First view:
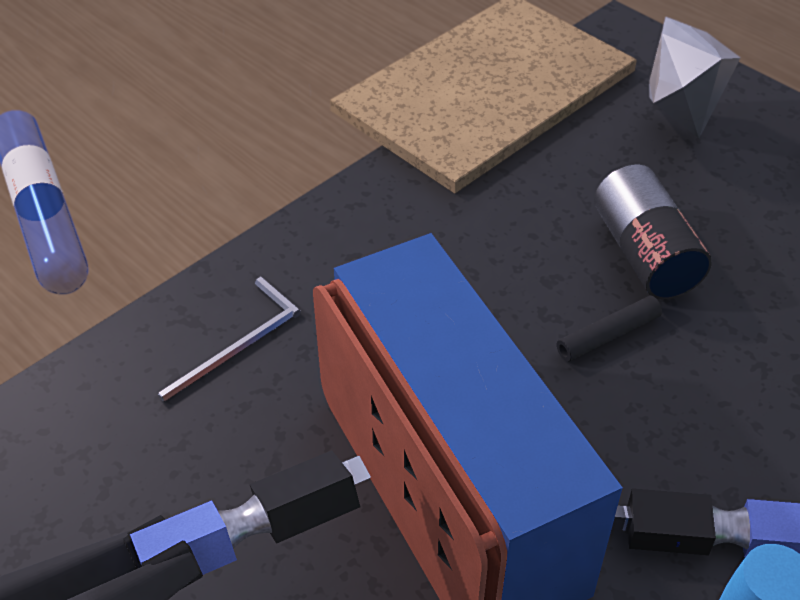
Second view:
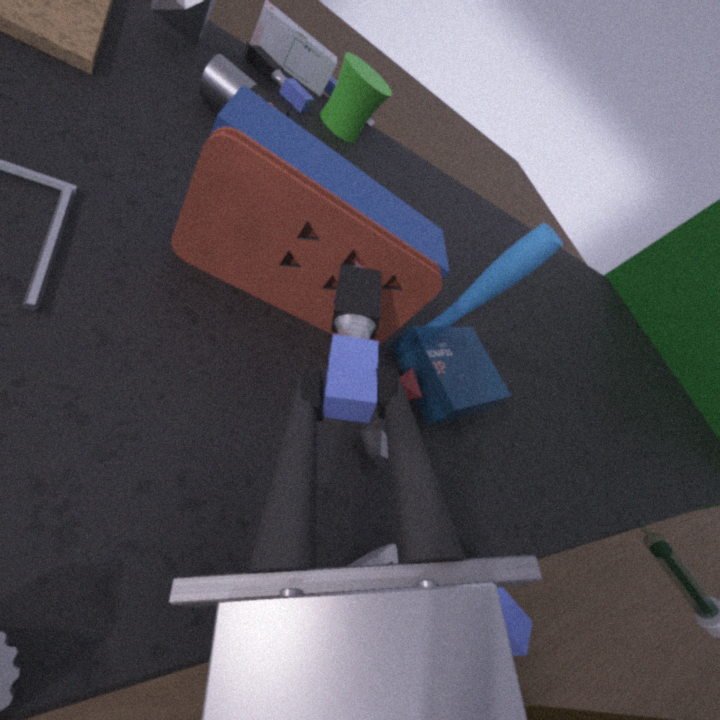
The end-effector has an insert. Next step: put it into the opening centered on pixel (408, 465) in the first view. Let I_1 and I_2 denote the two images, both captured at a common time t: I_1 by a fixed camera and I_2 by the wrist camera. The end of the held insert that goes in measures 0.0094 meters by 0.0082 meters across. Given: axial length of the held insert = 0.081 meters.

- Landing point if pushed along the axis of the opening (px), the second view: (361,249)
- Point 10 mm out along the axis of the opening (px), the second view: (351,272)
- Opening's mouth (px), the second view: (352,260)
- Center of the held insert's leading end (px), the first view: (365,470)
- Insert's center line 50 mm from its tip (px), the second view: (353,345)
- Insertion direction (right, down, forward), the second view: [0.05, -0.77, 0.64]
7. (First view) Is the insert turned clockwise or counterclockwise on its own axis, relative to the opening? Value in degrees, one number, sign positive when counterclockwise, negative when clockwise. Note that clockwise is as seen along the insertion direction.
+25
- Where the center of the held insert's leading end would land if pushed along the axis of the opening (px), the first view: (408,451)
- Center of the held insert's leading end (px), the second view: (359,269)
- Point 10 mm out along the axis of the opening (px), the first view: (383,476)
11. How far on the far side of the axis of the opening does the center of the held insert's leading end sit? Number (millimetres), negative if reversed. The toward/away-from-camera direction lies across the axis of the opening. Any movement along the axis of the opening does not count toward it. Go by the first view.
-7
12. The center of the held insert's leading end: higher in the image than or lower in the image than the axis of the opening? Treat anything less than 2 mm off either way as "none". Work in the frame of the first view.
Higher
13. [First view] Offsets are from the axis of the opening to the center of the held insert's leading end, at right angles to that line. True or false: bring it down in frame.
True
